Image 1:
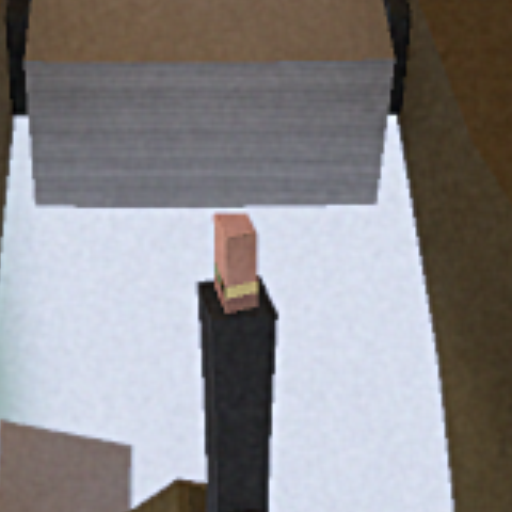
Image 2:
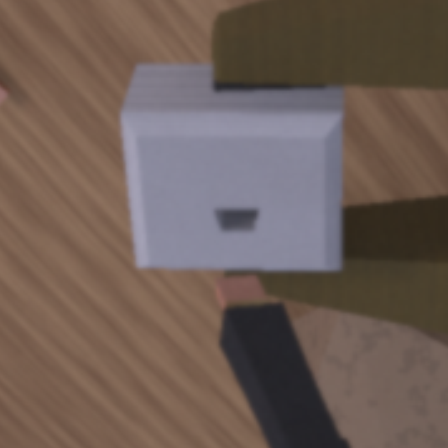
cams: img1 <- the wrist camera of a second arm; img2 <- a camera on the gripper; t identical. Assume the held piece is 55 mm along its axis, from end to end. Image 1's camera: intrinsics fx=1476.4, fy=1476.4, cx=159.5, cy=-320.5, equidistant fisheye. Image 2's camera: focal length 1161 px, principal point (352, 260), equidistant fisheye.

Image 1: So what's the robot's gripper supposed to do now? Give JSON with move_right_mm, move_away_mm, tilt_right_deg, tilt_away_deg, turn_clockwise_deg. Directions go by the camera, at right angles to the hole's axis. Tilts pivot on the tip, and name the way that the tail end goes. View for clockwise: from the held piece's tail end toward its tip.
{"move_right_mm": -0.6, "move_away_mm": 0.6, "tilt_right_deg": -3, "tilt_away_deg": 20, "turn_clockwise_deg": -9}

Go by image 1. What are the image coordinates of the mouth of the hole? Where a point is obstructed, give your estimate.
(234, 104)

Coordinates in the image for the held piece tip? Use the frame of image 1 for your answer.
(236, 223)

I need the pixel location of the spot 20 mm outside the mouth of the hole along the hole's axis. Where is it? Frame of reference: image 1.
(227, 270)

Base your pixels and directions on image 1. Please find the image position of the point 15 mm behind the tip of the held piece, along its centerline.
(236, 370)

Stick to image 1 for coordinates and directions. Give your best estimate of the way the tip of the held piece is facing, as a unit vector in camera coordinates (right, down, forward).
[-0.02, -0.99, -0.10]

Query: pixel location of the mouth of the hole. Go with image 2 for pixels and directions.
(237, 220)

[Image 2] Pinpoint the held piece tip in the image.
(233, 285)

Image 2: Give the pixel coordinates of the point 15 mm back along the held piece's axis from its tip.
(269, 365)

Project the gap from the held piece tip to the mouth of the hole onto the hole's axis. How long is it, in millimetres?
13 mm

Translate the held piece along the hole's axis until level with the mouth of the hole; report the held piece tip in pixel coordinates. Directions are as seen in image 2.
(241, 223)

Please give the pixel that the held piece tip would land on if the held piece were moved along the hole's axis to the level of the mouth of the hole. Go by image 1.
(241, 109)
